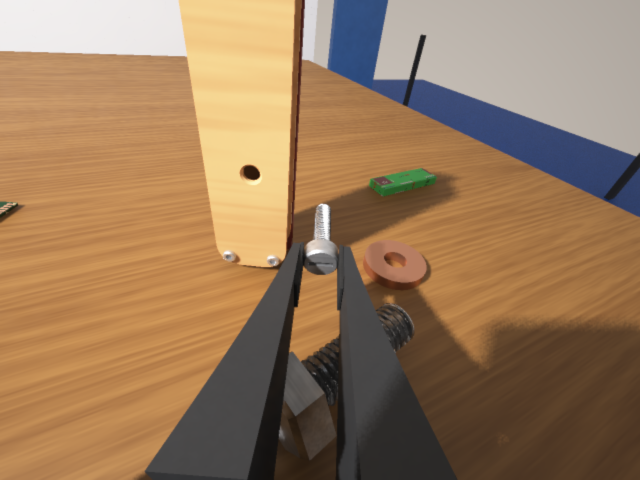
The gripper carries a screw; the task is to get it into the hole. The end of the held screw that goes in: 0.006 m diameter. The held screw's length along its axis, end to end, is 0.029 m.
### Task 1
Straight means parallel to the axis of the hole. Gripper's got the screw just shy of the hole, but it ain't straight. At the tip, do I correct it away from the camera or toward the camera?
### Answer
Away

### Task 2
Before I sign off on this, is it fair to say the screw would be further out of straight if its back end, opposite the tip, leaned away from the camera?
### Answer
Yes

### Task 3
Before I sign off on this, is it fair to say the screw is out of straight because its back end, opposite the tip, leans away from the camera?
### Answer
Yes

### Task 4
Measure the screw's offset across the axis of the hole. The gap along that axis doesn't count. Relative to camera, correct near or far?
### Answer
Near

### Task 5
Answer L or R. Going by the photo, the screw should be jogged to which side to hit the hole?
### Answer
L

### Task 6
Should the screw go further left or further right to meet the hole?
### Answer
left

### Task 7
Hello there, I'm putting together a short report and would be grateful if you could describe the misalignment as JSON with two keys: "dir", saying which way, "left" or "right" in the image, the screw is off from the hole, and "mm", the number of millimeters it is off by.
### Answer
{"dir": "right", "mm": 30}
